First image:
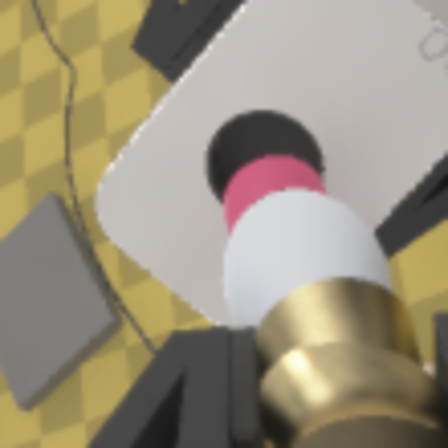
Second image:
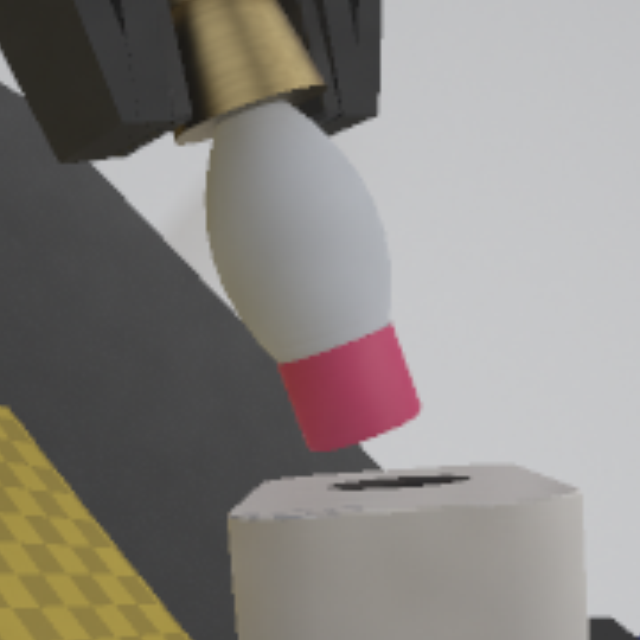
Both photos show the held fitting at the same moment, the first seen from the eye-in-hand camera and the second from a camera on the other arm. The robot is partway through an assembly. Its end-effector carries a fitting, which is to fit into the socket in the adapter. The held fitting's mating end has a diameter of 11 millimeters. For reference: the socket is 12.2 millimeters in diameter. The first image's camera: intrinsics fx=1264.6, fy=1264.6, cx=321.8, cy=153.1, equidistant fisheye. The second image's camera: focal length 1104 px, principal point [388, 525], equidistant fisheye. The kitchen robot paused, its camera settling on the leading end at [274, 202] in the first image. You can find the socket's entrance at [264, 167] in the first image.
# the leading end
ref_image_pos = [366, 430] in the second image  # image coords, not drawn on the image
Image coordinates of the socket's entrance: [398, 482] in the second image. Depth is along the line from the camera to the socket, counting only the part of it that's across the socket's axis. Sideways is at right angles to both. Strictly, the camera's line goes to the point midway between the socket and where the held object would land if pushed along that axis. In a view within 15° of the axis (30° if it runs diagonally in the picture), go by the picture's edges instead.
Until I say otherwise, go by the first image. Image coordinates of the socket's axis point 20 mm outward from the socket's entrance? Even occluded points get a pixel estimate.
[235, 236]
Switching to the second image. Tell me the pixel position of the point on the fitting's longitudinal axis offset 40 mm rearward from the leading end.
[216, 18]
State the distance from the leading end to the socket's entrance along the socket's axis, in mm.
4.9 mm
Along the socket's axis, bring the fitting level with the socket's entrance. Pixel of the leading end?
[369, 483]
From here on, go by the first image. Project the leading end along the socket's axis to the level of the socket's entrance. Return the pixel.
[280, 186]
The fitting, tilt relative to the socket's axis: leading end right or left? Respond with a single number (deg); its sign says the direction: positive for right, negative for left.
-17
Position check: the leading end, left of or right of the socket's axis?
right
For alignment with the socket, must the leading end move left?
yes
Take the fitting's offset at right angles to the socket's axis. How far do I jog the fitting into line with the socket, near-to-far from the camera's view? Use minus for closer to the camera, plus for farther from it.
-1.4 mm
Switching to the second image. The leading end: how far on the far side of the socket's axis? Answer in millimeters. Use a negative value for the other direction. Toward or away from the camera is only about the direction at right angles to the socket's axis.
0.5
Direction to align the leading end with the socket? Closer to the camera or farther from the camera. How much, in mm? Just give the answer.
closer, 0.5 mm
